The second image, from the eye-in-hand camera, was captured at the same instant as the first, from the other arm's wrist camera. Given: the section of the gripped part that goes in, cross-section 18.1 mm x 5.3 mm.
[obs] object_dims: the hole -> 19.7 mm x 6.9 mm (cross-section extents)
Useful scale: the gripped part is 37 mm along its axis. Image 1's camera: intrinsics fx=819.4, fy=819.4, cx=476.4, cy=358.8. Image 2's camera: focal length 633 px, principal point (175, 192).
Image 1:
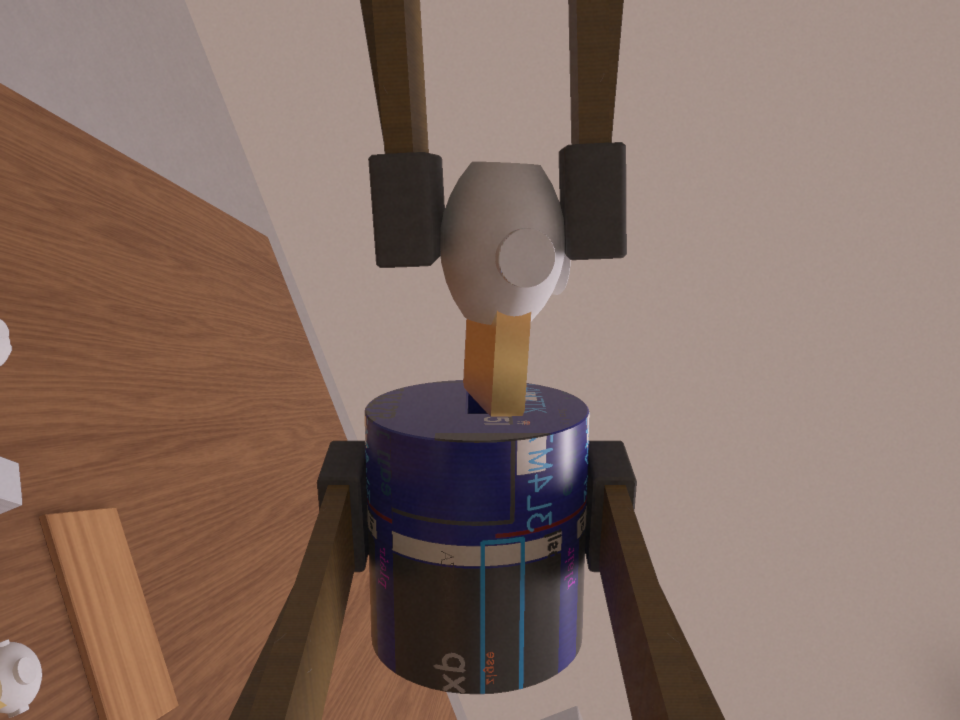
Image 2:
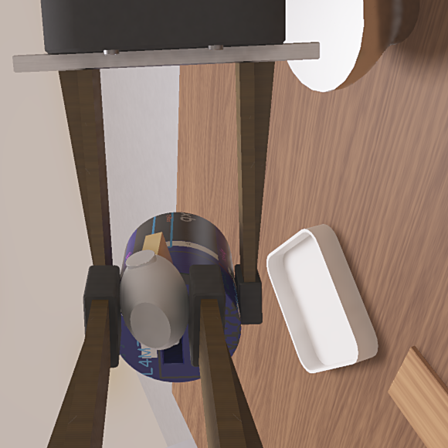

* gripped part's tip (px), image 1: (491, 401)
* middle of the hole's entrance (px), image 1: (484, 400)
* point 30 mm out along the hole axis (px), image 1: (484, 257)
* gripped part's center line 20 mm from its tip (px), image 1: (499, 277)
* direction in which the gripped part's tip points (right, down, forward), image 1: [-0.05, 0.98, 0.21]
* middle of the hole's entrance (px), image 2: (172, 341)
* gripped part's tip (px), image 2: (162, 257)
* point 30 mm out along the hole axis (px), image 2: (170, 398)
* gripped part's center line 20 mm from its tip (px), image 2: (156, 290)
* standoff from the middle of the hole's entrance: 11 mm
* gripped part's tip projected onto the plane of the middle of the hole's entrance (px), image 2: (163, 242)
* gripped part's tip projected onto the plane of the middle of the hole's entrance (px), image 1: (491, 463)

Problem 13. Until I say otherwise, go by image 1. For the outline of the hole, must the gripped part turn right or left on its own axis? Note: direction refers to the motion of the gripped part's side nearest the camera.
left

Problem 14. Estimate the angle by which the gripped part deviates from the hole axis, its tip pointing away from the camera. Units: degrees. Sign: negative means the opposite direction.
-0.3

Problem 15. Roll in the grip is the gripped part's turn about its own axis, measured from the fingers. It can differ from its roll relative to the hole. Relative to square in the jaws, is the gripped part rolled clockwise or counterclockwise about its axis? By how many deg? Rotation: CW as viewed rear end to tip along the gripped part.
counterclockwise, 17.7 degrees

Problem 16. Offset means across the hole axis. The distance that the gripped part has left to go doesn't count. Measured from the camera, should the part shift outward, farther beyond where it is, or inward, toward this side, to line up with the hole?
Outward

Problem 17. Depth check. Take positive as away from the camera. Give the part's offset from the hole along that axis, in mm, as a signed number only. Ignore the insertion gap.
-39

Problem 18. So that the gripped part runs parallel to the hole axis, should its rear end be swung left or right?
left
